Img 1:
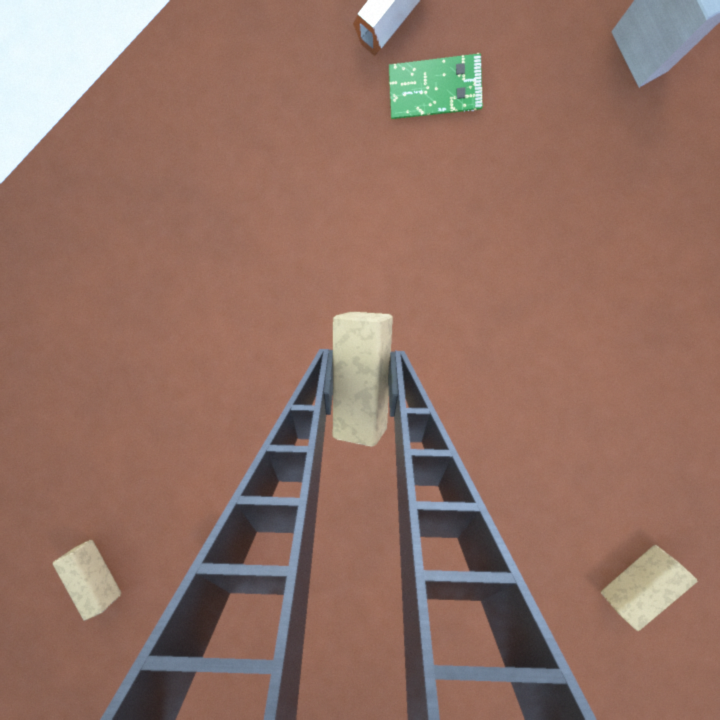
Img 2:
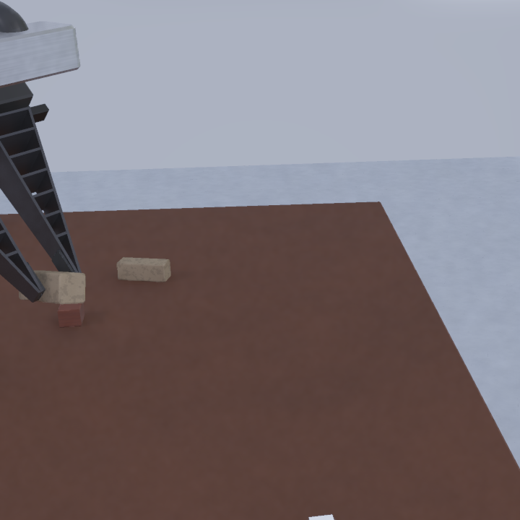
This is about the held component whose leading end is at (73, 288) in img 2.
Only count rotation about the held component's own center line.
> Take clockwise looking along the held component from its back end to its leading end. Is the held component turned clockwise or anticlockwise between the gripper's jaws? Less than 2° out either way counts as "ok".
Anticlockwise
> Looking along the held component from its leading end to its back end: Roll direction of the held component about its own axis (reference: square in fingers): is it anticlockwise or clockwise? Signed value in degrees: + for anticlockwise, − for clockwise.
-20
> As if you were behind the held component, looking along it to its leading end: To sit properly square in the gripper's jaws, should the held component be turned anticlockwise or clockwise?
Clockwise
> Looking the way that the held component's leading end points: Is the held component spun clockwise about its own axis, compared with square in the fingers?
No
